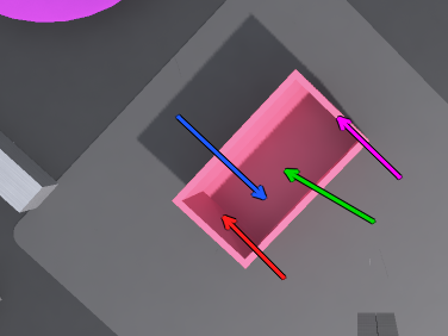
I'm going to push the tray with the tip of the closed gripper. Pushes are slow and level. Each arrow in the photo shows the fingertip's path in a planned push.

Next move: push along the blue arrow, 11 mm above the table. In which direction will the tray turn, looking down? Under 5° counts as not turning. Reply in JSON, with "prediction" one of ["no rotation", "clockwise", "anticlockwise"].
{"prediction": "anticlockwise"}
